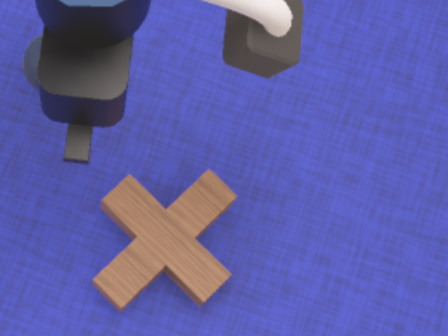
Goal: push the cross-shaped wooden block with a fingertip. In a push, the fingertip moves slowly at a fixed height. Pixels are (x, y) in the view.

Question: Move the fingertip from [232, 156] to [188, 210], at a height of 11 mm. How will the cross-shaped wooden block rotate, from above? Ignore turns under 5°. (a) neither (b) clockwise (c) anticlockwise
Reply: a
